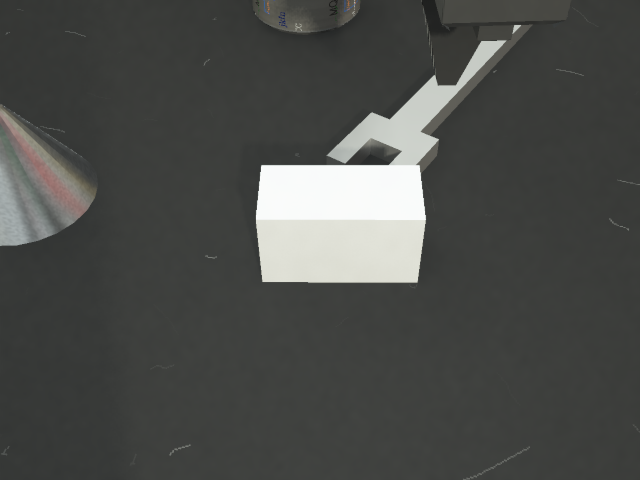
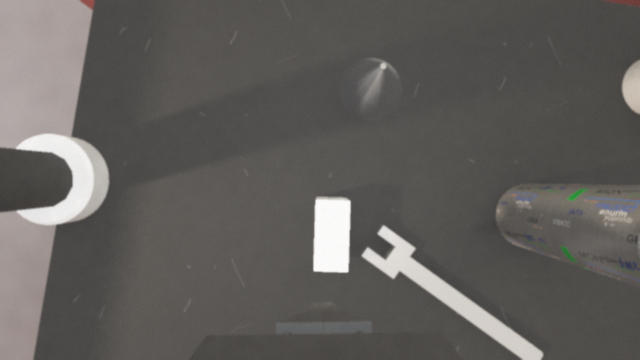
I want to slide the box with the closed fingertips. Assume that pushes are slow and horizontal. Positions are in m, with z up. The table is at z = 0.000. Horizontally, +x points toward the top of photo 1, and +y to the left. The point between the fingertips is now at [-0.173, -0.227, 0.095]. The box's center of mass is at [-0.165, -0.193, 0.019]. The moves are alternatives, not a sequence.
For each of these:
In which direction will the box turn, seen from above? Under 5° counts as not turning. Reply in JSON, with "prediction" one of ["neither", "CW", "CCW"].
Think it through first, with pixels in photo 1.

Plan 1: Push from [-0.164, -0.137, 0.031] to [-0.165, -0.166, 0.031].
Center of mass: [340, 224]
Path: [198, 202] to [271, 202]
The line of the push goes through the center of mass.
That leaves almost no lever to turn it.
Answer: {"prediction": "neither"}

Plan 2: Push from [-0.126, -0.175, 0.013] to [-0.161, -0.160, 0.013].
Center of mass: [340, 224]
Path: [296, 172] to [261, 228]
Looking along the push, its line passes 0.032 m right of the center of mass.
Pushing on the right turns it counterclockwise.
Answer: {"prediction": "CCW"}
